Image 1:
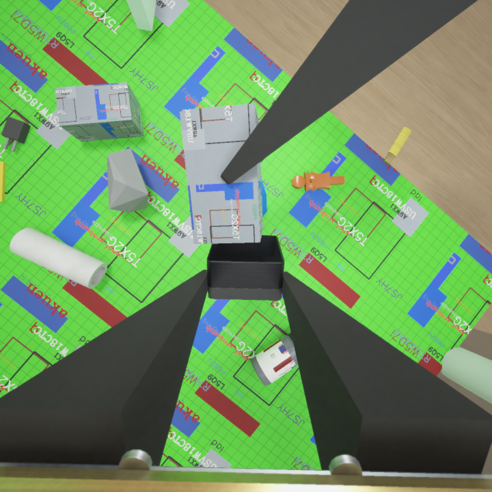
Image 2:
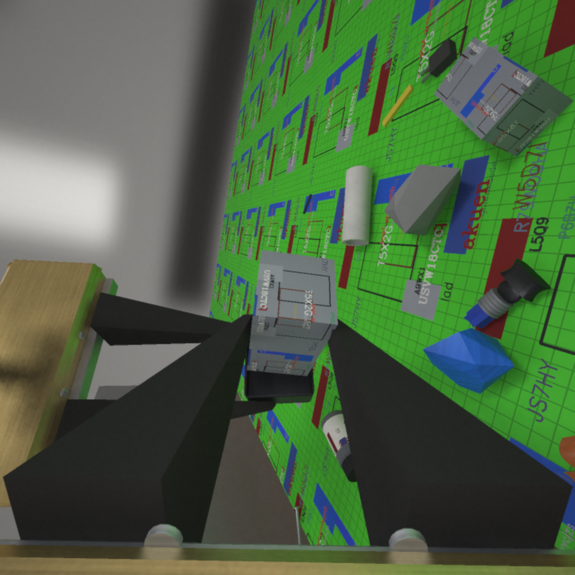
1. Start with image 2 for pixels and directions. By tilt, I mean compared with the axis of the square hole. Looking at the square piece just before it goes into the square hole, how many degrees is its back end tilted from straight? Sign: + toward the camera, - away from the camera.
-4°

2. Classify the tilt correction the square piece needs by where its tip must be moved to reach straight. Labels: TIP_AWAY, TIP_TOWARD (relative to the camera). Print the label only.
TIP_AWAY

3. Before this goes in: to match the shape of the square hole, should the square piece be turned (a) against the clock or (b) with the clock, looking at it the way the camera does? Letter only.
a

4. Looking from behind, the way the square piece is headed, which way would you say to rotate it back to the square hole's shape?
Counterclockwise.

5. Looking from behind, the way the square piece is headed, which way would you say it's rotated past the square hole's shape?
Clockwise.

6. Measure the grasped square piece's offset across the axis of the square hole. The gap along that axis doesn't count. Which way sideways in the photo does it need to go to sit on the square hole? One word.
left

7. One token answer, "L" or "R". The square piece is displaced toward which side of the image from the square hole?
R

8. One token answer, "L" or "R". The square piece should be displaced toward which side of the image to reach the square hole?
L

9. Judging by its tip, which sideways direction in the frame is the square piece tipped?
Left

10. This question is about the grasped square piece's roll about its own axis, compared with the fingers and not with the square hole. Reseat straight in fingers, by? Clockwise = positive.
-2°

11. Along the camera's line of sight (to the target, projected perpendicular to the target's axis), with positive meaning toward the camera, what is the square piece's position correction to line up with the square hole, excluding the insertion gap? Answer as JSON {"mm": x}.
{"mm": 9}

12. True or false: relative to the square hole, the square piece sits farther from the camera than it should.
True

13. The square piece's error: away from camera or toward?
Away from the camera.
